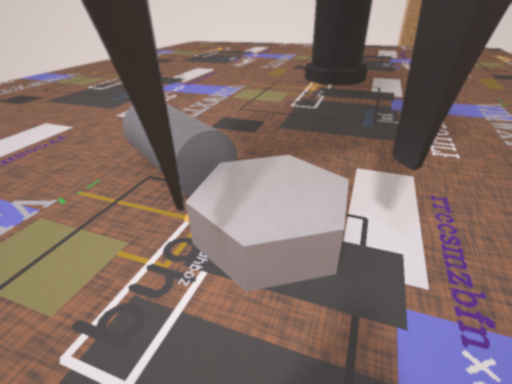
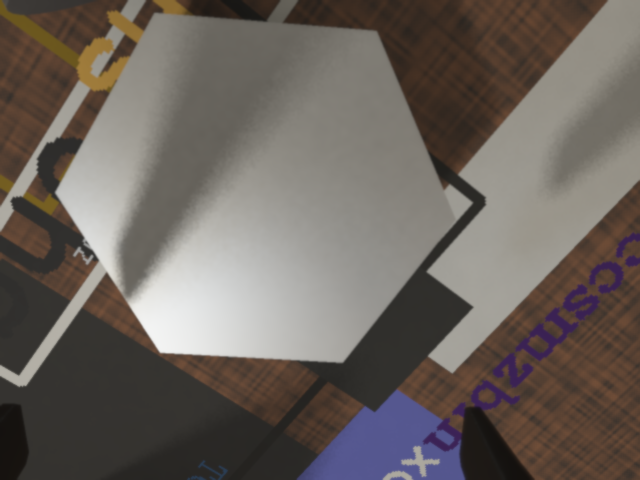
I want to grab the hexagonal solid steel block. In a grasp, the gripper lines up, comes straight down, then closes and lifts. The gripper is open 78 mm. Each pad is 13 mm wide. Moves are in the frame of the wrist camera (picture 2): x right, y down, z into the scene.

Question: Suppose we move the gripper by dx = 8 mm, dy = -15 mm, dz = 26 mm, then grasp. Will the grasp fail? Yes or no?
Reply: Yes

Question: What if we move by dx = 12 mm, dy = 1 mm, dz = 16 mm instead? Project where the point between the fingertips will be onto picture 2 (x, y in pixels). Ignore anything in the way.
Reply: [311, 408]

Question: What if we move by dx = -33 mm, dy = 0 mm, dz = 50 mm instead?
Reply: [145, 368]
